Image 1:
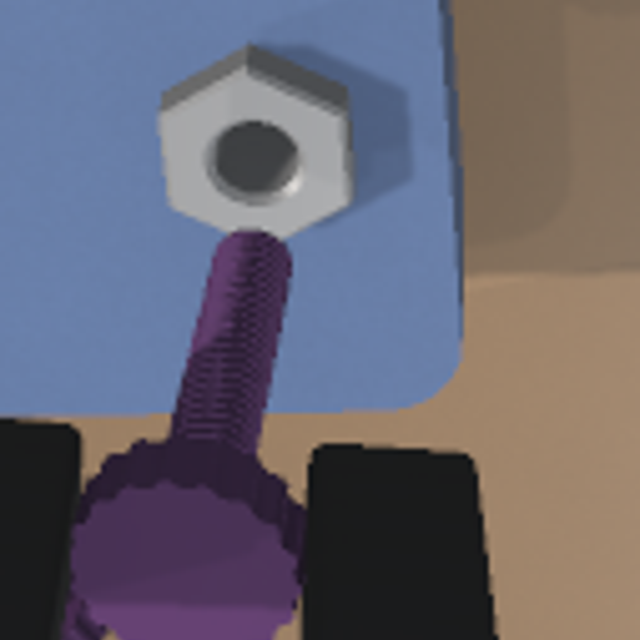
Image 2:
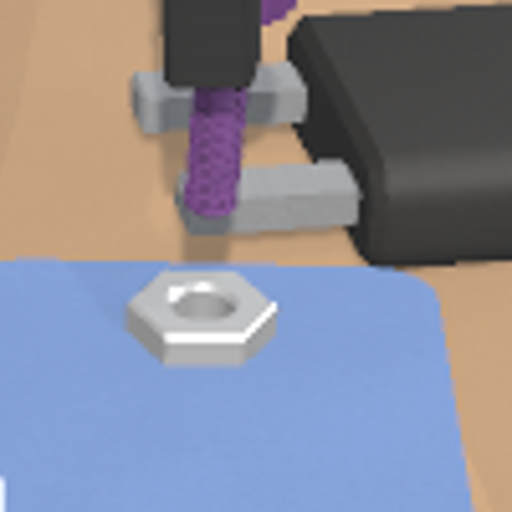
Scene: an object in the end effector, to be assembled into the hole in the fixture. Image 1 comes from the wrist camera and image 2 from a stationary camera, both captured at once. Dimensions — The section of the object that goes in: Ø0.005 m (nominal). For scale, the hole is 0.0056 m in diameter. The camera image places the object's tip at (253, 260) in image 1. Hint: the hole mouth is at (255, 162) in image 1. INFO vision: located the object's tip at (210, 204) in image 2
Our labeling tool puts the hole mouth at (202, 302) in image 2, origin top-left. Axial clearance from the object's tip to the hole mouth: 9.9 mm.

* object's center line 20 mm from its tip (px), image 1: (199, 502)
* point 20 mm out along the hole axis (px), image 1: (221, 366)
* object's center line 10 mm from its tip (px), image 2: (218, 109)
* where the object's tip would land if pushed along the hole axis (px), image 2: (205, 297)
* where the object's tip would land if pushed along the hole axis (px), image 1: (268, 166)

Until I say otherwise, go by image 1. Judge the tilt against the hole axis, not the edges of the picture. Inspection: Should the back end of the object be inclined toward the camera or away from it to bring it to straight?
The back end should be inclined 2° toward the camera.

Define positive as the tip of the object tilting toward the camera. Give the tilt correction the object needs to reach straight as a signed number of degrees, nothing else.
-2

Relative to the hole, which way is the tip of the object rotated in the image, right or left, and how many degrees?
Right, 3 degrees

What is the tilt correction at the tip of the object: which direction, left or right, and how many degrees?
Left, 3°

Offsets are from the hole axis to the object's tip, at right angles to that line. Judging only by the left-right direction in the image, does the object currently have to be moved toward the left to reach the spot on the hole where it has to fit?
Yes

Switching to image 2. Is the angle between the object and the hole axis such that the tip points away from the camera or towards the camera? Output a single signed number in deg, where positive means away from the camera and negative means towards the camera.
3

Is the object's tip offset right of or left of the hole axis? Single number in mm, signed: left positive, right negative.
0
